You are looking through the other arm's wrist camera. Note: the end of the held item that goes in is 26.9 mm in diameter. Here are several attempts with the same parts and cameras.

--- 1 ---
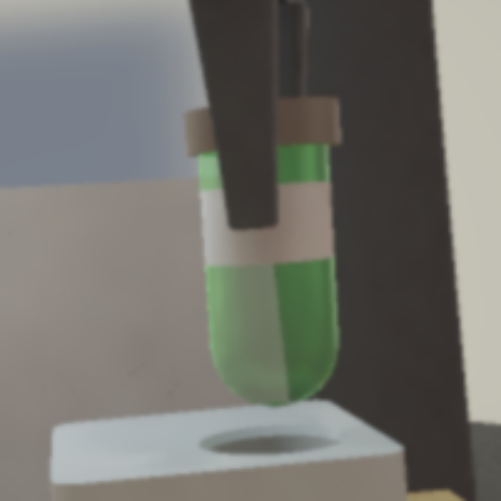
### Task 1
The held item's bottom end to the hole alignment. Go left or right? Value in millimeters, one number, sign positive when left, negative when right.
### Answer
1.5
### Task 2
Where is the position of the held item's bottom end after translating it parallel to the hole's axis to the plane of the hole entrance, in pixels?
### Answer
(280, 439)
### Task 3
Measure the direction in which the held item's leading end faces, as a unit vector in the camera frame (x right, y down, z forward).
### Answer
[0.07, 0.99, 0.09]
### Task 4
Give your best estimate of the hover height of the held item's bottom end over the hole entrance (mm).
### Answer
7.7

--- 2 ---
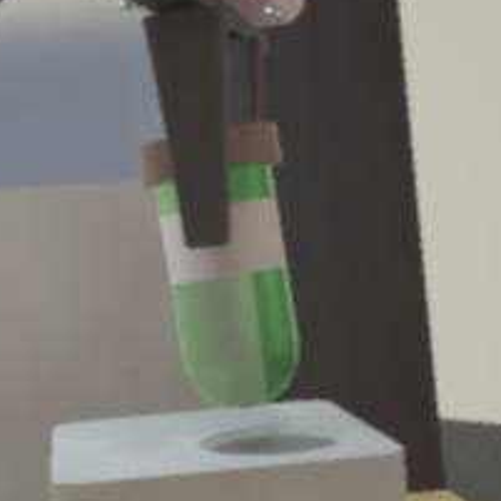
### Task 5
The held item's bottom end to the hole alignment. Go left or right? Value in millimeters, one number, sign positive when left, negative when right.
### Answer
-4.7
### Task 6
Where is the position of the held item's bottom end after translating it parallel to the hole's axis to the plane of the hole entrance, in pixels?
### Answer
(250, 425)
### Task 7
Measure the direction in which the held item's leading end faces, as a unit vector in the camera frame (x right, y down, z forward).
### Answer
[0.17, 0.99, 0.04]
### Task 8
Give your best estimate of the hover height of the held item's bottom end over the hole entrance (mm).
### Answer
4.6

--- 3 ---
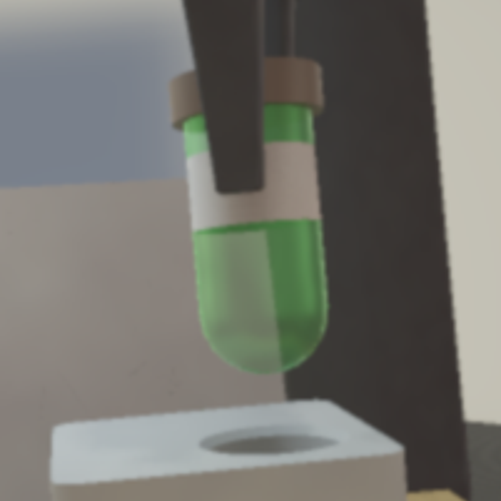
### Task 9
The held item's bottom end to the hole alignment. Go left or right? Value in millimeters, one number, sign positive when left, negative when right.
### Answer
0.2
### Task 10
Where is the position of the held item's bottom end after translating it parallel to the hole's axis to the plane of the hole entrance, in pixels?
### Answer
(274, 442)
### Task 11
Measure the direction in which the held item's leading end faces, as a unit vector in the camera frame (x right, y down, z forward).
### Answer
[0.08, 1.00, -0.01]
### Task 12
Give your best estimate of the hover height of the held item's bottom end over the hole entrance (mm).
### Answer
15.1

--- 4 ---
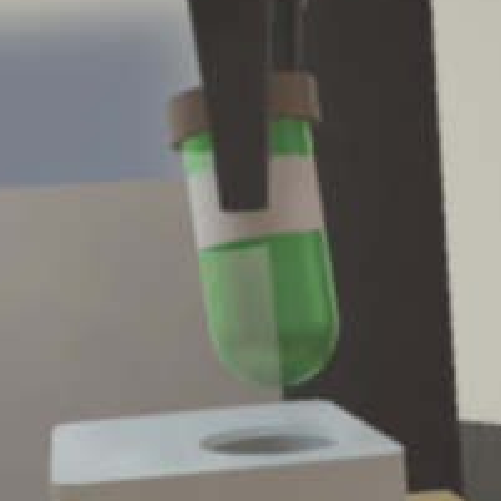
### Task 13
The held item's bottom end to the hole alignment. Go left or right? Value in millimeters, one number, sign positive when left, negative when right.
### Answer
3.0
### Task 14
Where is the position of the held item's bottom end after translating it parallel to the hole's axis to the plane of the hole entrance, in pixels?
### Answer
(287, 441)
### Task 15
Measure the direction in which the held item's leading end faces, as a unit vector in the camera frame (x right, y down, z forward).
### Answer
[0.14, 0.99, -0.04]
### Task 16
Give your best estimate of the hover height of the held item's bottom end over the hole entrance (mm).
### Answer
12.0

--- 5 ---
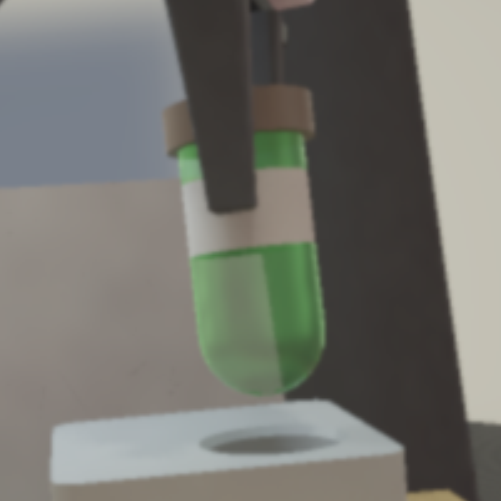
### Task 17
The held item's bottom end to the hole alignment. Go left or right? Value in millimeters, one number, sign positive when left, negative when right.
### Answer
-0.3
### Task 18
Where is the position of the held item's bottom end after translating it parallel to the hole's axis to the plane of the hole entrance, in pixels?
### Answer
(271, 439)
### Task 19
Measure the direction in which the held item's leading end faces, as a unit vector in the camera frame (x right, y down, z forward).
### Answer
[0.11, 0.99, -0.03]
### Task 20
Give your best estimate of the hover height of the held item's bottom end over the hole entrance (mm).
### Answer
10.0

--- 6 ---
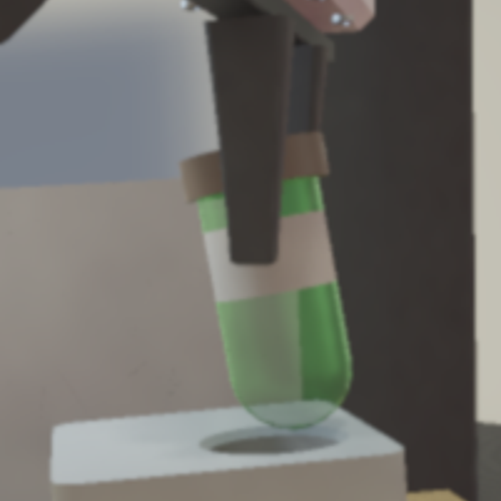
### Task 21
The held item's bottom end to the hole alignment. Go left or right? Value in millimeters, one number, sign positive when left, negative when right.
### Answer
6.2
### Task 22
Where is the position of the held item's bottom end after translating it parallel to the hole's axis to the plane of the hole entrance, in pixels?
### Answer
(300, 428)
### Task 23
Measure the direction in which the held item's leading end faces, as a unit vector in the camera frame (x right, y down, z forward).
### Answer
[0.19, 0.98, 0.03]
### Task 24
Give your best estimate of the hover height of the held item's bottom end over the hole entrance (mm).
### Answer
0.4

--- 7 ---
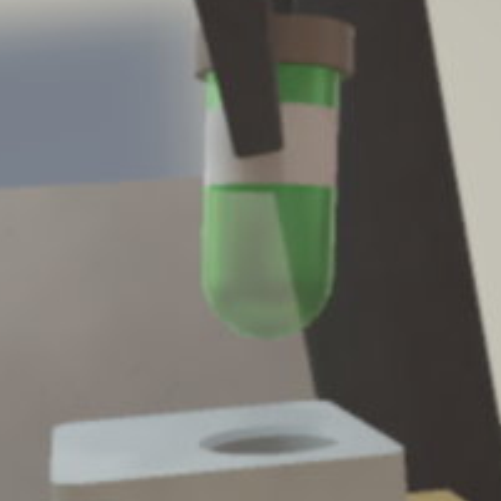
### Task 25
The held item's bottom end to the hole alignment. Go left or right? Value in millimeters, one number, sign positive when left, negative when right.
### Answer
0.1
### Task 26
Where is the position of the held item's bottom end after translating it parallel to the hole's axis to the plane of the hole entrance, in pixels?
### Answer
(273, 445)
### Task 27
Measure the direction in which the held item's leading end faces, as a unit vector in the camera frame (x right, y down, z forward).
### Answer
[-0.02, 1.00, 0.04]
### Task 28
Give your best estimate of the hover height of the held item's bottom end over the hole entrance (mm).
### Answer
23.0
